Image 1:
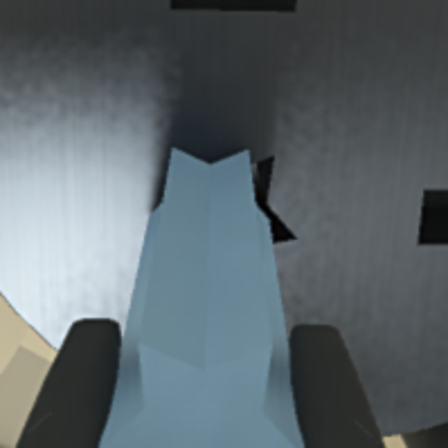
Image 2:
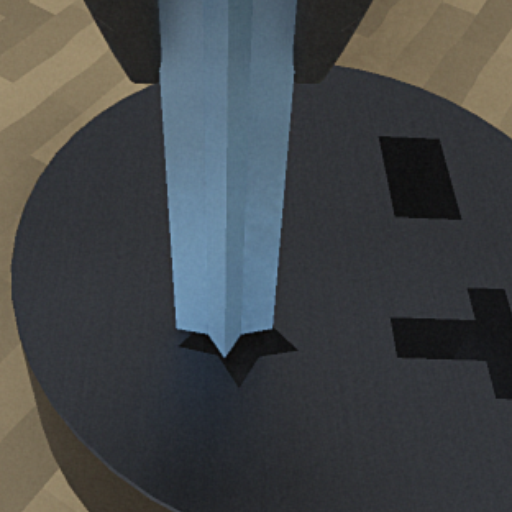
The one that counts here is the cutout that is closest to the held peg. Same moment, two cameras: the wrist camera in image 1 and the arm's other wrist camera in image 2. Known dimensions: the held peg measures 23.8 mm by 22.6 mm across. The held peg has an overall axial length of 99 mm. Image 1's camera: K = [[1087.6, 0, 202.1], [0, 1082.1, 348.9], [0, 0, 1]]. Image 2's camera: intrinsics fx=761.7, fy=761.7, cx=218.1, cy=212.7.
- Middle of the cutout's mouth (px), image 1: x=225, y=215
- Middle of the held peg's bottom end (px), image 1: x=209, y=199
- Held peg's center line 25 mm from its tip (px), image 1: x=208, y=236
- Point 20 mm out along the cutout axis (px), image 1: x=232, y=251
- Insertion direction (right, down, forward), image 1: [-0.05, -0.44, 0.90]
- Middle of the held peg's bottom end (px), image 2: x=224, y=315
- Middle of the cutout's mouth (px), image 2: x=238, y=331
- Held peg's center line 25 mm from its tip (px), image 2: x=225, y=249
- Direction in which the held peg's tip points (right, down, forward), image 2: [0.00, 0.70, 0.71]
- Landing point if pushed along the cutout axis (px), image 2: x=224, y=318
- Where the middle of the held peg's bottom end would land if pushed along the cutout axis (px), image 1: x=208, y=197
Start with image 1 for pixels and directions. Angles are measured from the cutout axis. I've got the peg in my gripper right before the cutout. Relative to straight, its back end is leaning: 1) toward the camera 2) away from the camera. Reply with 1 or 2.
1
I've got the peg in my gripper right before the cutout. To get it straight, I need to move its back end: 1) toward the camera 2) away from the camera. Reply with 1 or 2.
2
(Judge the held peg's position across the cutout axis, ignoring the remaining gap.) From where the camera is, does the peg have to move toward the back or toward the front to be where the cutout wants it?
back
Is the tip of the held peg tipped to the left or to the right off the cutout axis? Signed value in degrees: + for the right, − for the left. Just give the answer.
3
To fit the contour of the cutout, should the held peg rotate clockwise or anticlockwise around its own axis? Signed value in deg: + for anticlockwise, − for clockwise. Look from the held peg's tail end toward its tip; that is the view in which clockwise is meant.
0
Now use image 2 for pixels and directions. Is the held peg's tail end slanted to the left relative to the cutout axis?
Yes
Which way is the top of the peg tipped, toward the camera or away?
away
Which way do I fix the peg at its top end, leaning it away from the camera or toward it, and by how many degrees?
Toward the camera, 3°
